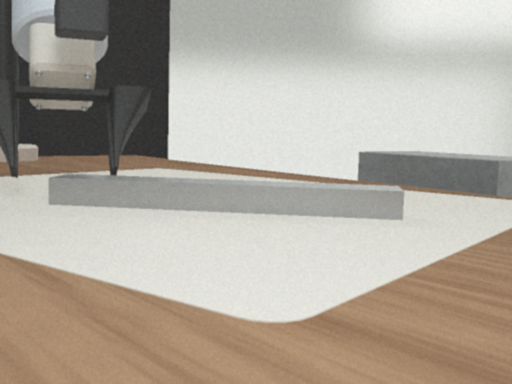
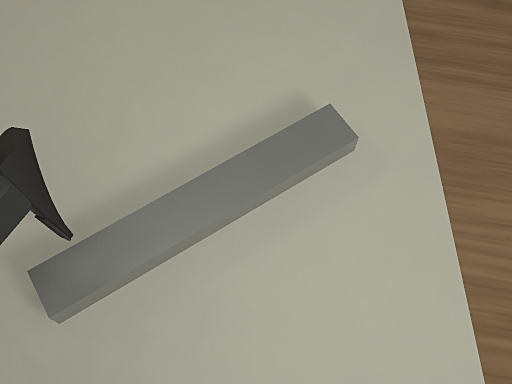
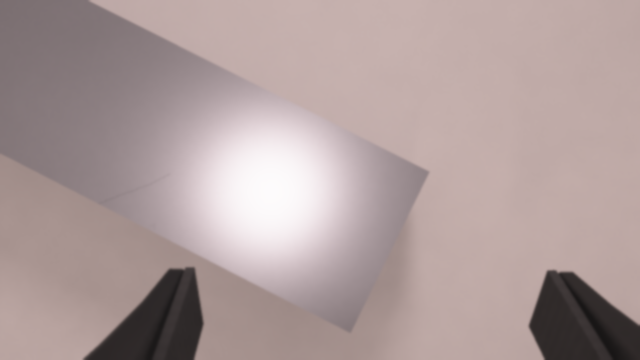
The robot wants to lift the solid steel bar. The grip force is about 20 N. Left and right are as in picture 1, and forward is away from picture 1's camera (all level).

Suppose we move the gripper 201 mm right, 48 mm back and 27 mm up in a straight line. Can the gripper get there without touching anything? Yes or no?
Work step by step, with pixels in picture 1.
Path of the gripper's tip: [65, 173] to [361, 144]
Height above the table: 19 mm to 46 mm
Nothing is in the way.
Answer: Yes
